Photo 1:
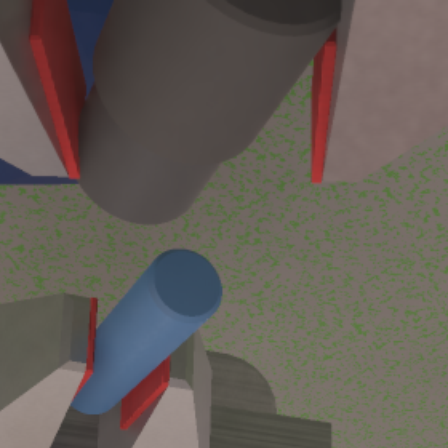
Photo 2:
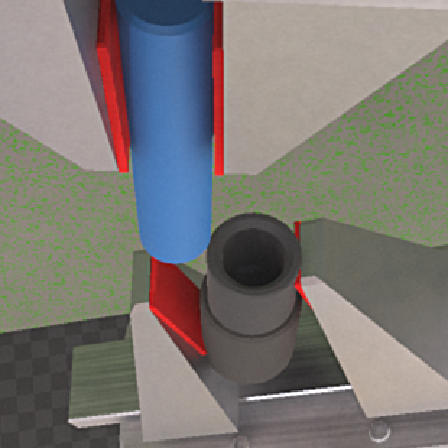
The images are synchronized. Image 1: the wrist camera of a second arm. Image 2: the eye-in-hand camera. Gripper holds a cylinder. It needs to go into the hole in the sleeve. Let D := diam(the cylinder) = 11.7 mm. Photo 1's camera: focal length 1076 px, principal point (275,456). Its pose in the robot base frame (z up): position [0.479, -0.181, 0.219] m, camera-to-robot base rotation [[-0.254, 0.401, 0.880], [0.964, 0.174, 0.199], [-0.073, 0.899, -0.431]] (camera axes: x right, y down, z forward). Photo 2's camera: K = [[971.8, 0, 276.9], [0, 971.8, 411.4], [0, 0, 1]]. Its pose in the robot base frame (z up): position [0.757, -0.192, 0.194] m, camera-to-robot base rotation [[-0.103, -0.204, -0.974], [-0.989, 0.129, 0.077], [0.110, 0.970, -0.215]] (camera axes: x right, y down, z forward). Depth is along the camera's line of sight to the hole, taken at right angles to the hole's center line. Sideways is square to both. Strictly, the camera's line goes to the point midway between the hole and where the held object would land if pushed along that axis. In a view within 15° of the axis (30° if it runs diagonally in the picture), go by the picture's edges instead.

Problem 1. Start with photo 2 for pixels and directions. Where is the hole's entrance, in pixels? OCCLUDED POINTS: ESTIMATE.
(254,254)
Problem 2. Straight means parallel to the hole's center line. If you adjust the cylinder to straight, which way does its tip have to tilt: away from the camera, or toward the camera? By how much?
Away from the camera, 3 degrees
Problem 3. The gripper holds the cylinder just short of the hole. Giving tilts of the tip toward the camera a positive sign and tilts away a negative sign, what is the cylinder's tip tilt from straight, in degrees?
+3°
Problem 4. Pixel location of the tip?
(175,234)
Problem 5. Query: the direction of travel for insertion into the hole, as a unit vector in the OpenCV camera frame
[-0.05, 0.32, 0.95]
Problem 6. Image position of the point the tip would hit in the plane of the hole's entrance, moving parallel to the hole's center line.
(179,282)
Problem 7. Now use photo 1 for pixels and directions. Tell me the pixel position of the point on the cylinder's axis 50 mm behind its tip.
(93,382)
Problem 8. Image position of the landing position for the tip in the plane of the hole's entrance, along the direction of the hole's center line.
(231,227)
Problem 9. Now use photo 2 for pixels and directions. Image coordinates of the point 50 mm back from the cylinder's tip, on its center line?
(166,5)
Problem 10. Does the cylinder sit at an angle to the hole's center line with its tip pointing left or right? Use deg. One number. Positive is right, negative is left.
-1
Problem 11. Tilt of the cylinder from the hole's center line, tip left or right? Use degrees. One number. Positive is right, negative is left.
-1
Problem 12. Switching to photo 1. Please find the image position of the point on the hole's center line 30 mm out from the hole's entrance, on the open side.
(78,264)
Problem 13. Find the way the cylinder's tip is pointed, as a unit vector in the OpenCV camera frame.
[0.42, -0.23, -0.88]
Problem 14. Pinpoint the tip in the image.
(187,283)
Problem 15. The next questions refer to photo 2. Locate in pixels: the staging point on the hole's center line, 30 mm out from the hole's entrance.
(260,162)
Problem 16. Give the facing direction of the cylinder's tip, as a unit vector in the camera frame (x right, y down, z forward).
[-0.08, 0.36, 0.93]
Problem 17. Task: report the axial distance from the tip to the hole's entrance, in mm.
17.7 mm
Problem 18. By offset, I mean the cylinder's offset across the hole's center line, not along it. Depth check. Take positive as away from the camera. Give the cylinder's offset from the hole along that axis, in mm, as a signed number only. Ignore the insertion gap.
-5.7
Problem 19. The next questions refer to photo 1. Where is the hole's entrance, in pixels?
(135,163)
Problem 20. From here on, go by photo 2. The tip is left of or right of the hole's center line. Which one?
left
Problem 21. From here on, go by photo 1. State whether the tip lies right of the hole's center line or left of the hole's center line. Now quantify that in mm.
right, 14.7 mm
